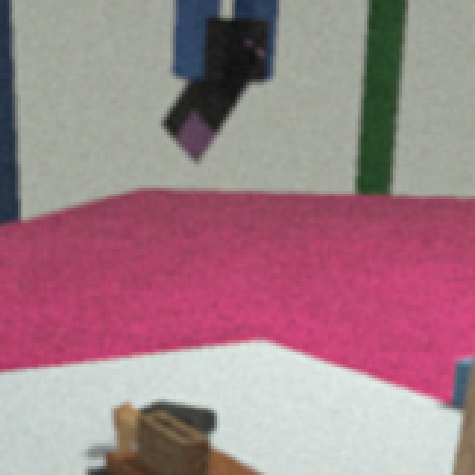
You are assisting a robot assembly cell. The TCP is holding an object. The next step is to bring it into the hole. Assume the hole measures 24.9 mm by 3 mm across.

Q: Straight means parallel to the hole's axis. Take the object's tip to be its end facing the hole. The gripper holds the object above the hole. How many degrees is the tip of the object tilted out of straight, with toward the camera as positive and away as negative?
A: -8°
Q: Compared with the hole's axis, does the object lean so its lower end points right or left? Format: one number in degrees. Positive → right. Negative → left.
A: -33
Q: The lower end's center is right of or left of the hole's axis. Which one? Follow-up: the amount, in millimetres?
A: Right, 0.9 mm
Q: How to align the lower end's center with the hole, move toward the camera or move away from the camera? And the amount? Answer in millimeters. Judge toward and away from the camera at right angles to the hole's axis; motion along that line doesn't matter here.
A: Can't tell exactly from this view: probably between 7.0 mm toward and 6.0 mm away. A closer look or another angle would help.
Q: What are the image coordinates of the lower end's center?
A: [178, 144]
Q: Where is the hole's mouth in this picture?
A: [172, 427]
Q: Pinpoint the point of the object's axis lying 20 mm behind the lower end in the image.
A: [219, 79]
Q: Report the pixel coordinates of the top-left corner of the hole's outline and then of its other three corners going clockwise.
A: [149, 417], [157, 416], [196, 437], [187, 438]
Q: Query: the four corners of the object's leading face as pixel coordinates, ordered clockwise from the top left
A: [160, 124], [166, 127], [197, 164], [192, 161]
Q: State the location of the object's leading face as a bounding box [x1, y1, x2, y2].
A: [160, 124, 197, 164]
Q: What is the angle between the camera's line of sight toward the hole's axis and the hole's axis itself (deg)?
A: 73°
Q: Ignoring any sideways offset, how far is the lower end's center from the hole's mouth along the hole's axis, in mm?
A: 81.9 mm
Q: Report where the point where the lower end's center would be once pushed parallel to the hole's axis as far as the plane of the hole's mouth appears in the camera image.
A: [175, 426]
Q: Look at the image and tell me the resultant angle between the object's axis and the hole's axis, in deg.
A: 34°
